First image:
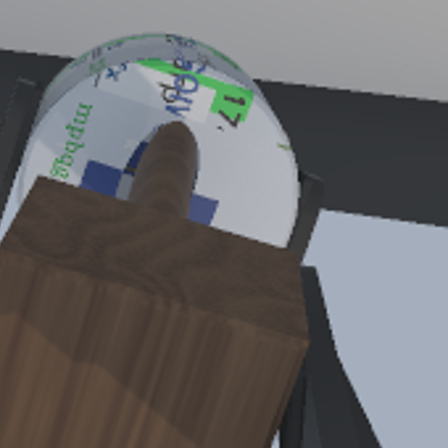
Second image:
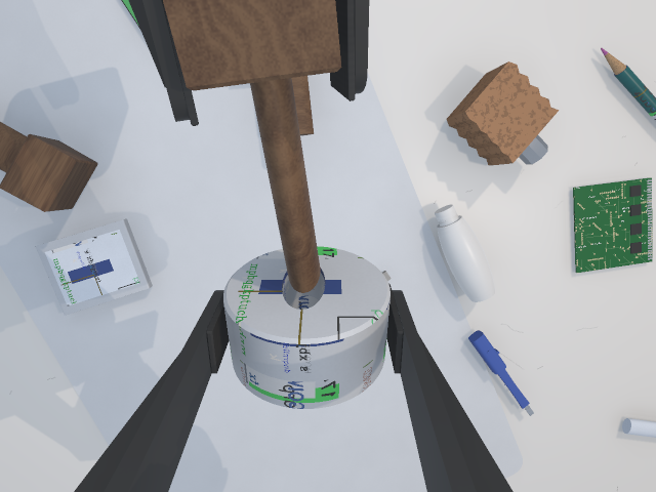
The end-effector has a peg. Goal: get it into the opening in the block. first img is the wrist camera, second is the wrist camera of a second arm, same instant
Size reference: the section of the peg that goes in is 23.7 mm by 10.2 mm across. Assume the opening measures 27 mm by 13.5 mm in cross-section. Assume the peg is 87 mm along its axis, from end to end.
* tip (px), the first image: [161, 182]
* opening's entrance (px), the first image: [155, 190]
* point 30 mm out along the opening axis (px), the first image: [165, 252]
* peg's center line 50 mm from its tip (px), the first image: [138, 295]
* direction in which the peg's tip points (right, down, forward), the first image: [0.07, -0.26, 0.96]
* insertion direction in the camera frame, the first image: [-0.05, -0.27, 0.96]
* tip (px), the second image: [304, 270]
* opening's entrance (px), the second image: [303, 282]
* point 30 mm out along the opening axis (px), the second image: [300, 194]
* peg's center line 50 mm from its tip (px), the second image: [276, 110]
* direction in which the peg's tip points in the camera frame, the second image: [0.11, 0.85, 0.52]
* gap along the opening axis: 2.9 mm
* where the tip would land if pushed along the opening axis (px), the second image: [304, 278]
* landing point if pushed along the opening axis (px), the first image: [161, 177]
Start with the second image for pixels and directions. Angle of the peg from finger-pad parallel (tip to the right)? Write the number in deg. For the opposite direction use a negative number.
2
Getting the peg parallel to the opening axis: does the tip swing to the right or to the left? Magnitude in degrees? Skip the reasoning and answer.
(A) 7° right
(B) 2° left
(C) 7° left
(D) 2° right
C
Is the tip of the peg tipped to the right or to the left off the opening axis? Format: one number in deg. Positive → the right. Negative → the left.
7
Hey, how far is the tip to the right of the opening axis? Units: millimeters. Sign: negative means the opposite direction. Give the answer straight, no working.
0.3
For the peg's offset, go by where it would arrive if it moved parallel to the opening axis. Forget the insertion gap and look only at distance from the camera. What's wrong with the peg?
Too far from the camera.
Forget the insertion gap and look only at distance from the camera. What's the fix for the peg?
Move it toward the camera.
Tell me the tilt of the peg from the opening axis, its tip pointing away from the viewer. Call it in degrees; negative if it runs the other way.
2
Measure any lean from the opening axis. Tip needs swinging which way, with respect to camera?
Toward the camera.
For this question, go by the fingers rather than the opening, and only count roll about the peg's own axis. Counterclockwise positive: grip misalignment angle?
-15°
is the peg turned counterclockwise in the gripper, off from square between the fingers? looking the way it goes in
no
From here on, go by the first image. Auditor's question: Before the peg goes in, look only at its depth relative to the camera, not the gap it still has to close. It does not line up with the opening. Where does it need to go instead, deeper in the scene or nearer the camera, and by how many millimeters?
Deeper in the scene, 2.4 mm
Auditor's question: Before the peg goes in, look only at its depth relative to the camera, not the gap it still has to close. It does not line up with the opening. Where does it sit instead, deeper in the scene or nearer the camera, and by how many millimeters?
Nearer the camera, 2.4 mm
